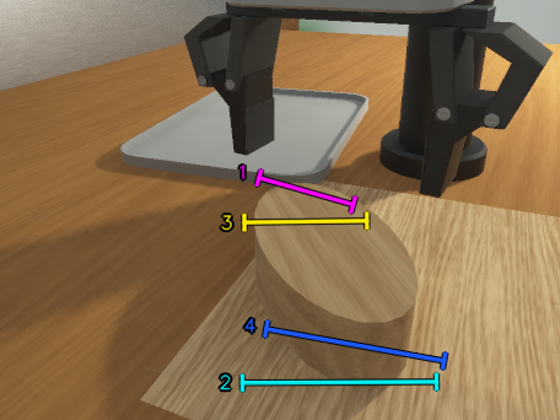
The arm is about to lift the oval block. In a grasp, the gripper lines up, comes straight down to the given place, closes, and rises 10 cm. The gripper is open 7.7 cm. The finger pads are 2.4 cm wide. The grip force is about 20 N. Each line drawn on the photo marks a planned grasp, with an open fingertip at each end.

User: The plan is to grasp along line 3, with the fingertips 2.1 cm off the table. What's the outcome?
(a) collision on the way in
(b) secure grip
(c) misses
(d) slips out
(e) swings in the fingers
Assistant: b
